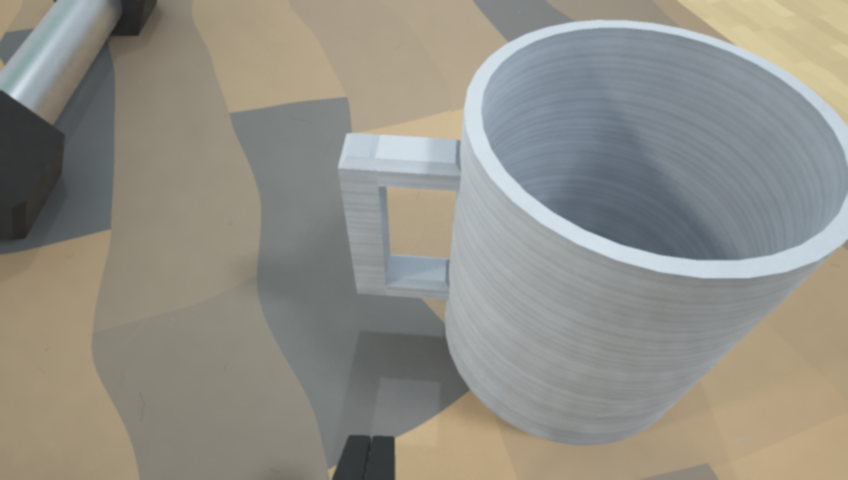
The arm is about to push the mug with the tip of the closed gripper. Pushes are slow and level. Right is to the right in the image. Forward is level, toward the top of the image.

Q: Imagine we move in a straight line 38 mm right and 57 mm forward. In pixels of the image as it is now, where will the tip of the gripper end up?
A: (518, 256)

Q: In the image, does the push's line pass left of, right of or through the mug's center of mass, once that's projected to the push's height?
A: Left of it

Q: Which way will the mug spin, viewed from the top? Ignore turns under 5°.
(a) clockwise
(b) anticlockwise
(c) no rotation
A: a

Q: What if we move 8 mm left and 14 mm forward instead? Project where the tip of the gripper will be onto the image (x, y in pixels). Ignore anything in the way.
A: (338, 406)
